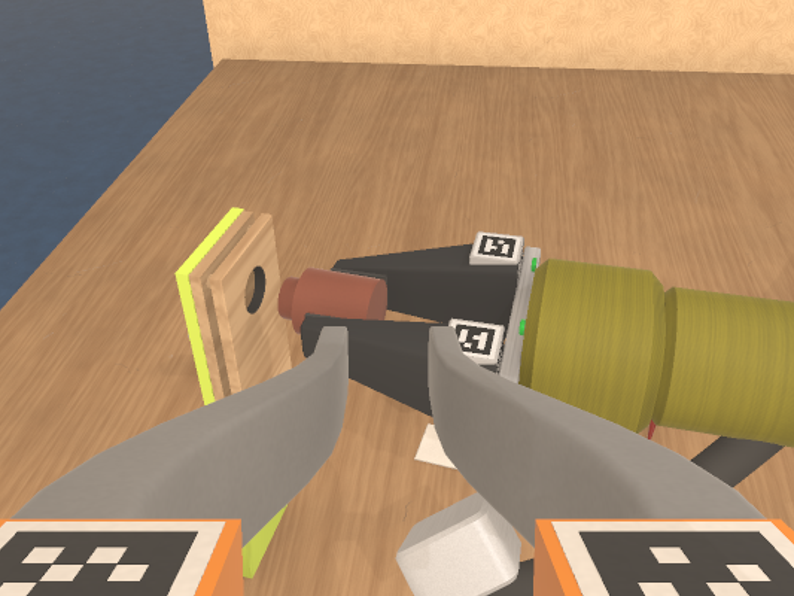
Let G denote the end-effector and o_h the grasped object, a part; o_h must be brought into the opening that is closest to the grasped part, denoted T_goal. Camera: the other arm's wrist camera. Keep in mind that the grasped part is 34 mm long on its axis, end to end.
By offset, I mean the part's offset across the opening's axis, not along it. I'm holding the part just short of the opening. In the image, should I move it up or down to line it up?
up
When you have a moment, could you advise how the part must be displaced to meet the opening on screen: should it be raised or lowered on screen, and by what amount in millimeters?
Raised, 1 mm
